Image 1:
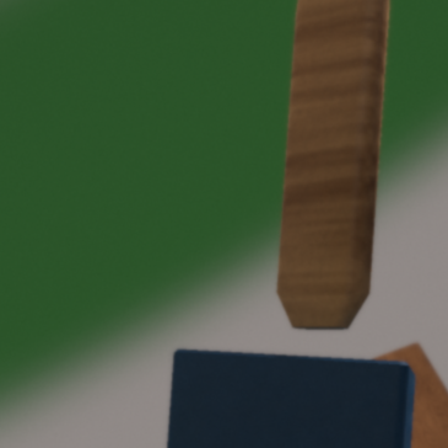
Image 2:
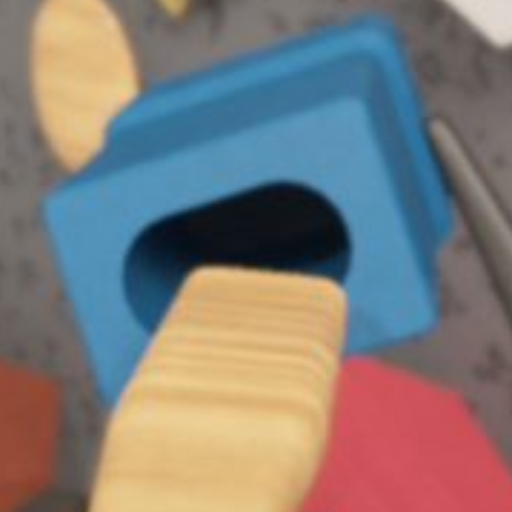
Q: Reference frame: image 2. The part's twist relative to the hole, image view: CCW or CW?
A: CW

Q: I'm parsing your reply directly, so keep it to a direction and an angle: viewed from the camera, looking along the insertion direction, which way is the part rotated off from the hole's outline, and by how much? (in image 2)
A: clockwise 23°

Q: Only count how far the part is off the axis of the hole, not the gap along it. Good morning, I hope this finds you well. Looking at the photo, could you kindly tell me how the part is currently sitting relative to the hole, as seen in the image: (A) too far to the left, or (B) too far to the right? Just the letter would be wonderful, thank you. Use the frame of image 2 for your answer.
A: B

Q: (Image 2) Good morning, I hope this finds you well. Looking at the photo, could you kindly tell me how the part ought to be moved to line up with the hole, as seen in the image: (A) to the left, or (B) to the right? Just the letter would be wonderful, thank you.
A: A

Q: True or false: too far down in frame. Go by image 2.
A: True

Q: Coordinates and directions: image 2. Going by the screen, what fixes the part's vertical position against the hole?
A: Bring it higher
